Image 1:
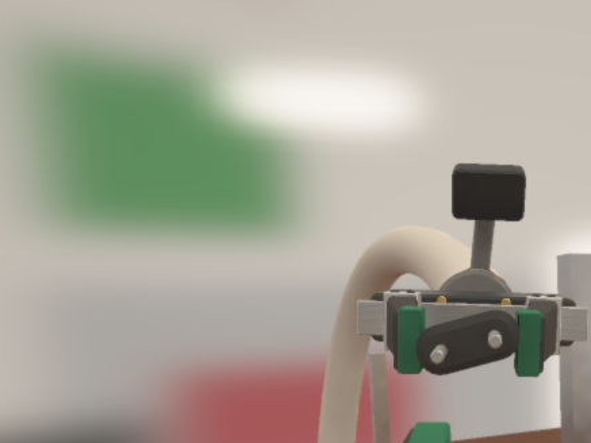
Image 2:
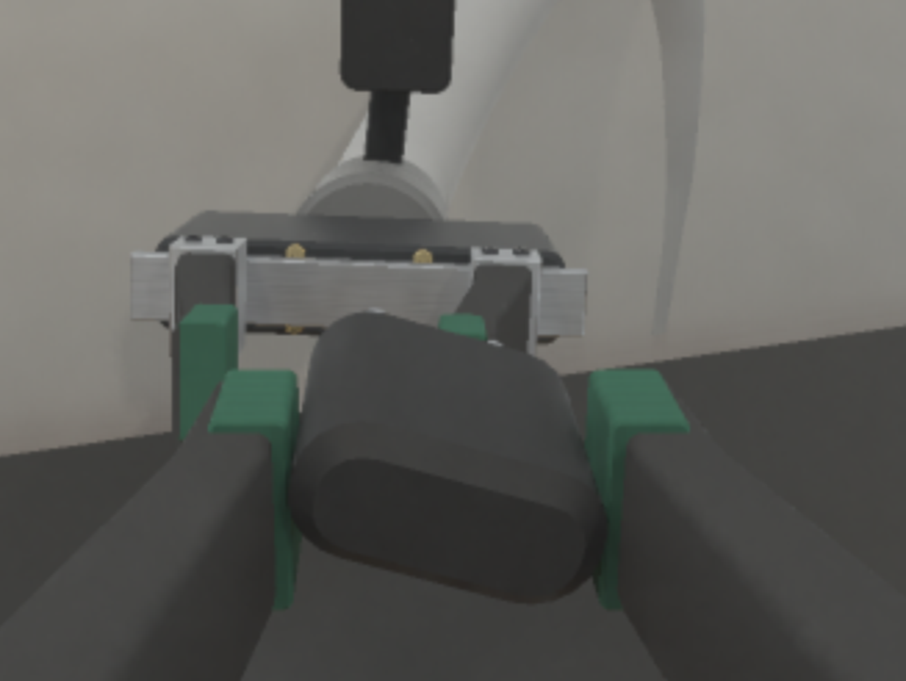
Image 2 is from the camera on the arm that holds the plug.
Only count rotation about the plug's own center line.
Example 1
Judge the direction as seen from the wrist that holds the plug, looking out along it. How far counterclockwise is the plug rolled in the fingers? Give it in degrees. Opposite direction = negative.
-17
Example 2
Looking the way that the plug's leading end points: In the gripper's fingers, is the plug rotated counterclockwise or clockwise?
Clockwise
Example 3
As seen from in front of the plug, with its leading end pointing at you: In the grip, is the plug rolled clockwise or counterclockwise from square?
Counterclockwise
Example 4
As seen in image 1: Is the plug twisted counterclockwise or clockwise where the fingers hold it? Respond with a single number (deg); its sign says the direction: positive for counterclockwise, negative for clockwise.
17
